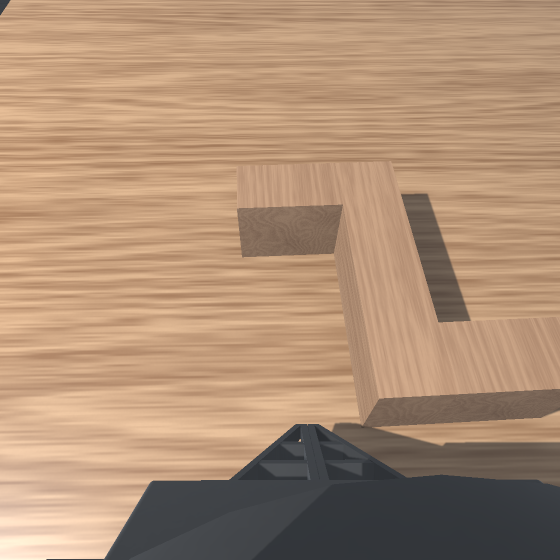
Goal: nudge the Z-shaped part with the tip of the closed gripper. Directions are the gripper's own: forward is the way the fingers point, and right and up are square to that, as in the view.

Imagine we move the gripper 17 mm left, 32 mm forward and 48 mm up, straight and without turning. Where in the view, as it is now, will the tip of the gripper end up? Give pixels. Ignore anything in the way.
(258, 277)

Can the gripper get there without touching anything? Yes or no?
Yes

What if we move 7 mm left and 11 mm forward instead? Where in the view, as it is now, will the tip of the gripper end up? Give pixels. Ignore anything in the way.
(283, 418)

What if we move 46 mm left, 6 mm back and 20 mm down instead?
(156, 503)

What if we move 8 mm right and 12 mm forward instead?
(327, 417)

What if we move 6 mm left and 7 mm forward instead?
(288, 422)

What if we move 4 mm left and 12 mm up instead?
(295, 390)
